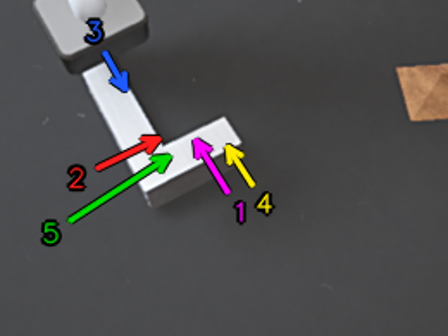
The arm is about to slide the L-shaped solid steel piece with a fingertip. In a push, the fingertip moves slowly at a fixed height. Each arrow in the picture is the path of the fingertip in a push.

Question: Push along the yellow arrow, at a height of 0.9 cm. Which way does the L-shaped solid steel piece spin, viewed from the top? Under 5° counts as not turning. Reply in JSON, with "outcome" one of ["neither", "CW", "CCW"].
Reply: {"outcome": "CCW"}
